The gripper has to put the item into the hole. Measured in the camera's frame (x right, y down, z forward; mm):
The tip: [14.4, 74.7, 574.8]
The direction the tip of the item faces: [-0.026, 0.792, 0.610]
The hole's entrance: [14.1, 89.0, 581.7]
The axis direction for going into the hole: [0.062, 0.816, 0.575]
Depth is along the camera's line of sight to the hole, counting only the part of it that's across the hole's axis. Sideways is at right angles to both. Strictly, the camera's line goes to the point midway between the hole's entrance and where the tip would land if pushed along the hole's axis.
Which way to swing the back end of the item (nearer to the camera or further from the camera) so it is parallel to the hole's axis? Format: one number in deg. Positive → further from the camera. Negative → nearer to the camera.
2.6

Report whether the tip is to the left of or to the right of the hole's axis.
Right

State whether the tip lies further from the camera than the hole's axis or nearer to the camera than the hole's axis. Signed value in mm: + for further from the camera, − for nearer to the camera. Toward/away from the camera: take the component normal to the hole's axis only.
2.5

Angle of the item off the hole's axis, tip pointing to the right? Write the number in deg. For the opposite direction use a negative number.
-5.0
